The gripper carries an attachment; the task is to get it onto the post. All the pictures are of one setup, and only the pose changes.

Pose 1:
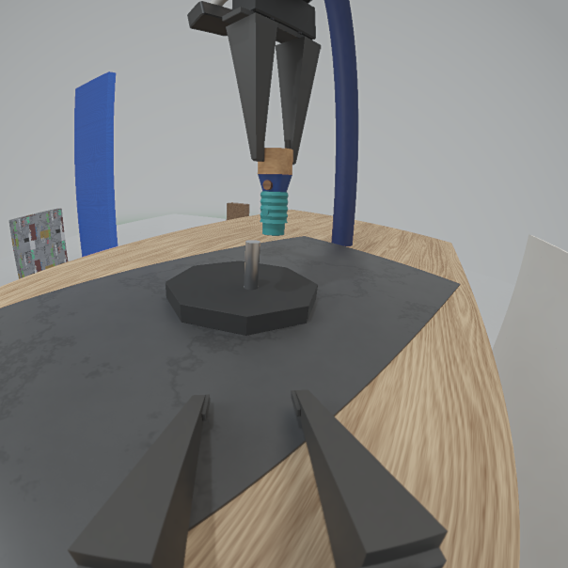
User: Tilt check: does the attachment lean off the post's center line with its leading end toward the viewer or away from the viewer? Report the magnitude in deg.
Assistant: Toward, 2°
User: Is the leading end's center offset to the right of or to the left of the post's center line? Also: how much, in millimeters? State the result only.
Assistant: Right, 17.4 mm
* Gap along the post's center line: 11.7 mm

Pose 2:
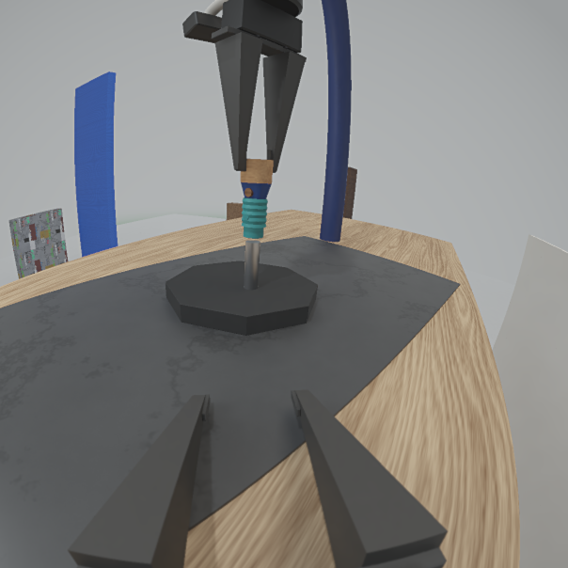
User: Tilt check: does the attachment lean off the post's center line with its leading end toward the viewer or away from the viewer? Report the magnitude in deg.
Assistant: 0°
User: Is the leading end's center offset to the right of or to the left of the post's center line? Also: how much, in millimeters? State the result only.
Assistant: 0.0 mm
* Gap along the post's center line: 3.1 mm

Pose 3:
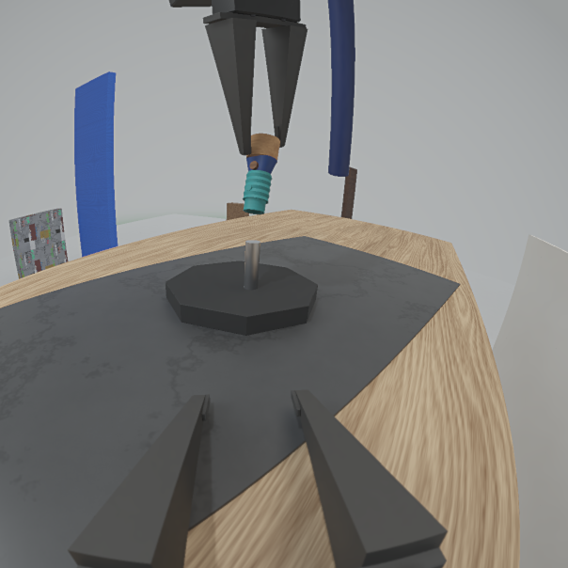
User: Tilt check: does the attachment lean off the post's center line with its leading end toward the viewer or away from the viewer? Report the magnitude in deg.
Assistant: Toward, 20°
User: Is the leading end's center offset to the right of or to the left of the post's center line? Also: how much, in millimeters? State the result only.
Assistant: Left, 0.6 mm
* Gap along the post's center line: 27.8 mm

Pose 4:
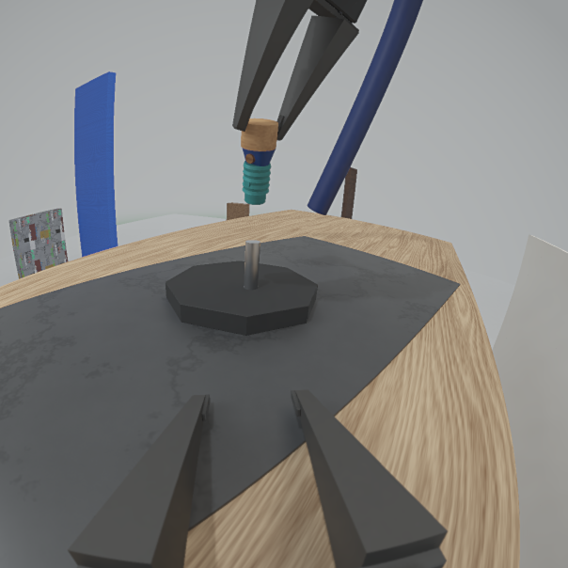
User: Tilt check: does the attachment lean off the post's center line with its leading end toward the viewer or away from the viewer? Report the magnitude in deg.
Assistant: Away, 21°
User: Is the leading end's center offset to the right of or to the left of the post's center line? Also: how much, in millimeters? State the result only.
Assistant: Left, 0.1 mm
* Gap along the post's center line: 38.0 mm

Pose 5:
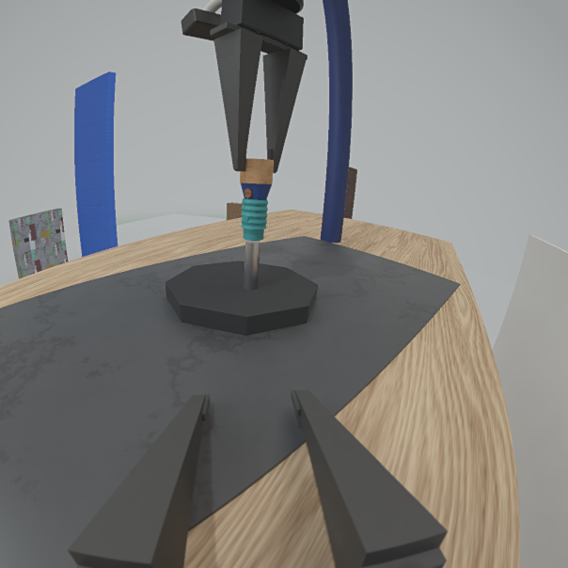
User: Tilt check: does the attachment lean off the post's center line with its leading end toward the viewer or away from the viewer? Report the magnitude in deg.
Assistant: 0°
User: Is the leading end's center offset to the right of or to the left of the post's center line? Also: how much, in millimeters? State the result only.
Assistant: 0.0 mm
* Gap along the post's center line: 2.9 mm

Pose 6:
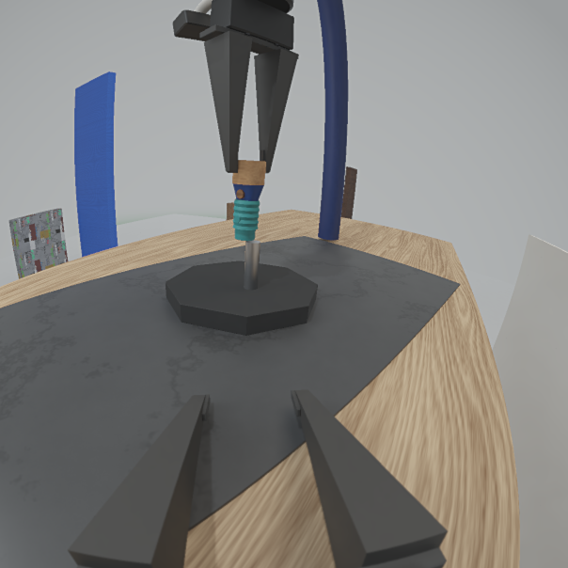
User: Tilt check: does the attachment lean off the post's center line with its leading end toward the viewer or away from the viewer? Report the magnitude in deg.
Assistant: Away, 1°
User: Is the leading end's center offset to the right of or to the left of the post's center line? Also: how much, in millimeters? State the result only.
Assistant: Left, 7.8 mm
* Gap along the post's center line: 1.7 mm

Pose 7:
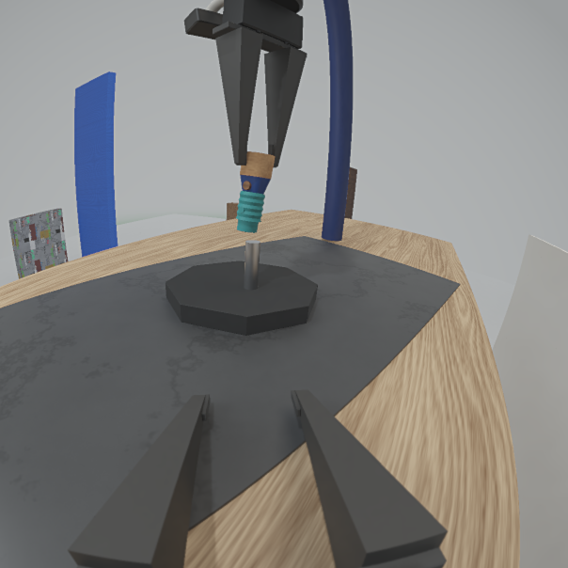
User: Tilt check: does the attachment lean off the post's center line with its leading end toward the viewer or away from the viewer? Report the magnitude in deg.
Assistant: Toward, 2°
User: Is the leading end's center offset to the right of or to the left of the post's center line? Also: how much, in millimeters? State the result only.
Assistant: Left, 6.1 mm
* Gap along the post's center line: 8.7 mm

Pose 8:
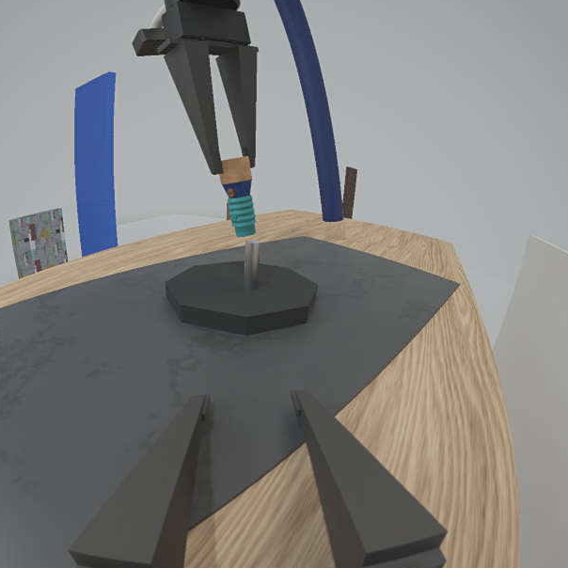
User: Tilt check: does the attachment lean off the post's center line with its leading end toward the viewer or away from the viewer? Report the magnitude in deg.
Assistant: Away, 1°
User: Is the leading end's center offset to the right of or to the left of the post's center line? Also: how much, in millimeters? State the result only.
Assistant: Left, 6.7 mm
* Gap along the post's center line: 4.5 mm
